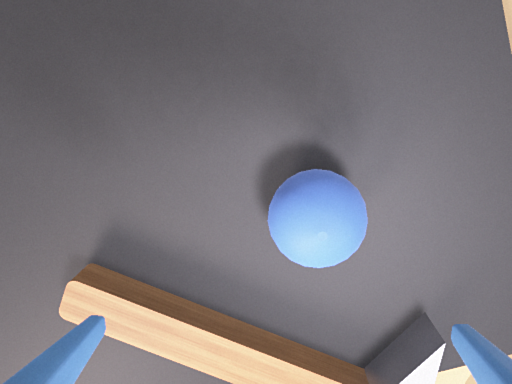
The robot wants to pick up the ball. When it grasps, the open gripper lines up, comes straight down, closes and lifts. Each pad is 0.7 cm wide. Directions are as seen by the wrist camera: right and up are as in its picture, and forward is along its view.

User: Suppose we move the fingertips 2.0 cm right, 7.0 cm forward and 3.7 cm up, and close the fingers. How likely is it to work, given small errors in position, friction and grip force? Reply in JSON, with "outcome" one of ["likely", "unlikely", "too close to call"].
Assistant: {"outcome": "too close to call"}
